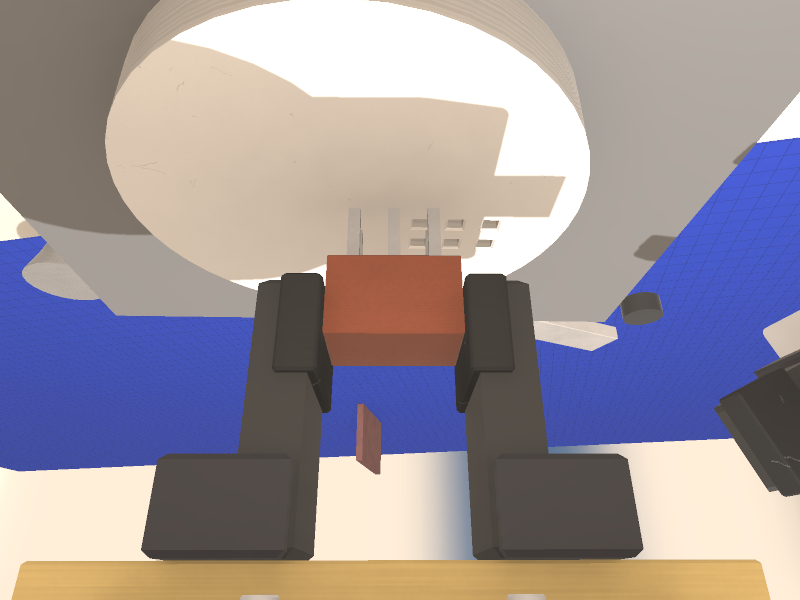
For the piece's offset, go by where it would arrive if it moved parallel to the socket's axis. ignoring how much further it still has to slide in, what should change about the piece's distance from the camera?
make it farther
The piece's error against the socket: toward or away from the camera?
Toward
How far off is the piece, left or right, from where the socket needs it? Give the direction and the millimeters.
13.0 mm left
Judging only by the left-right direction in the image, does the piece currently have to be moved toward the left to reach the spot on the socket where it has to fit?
No
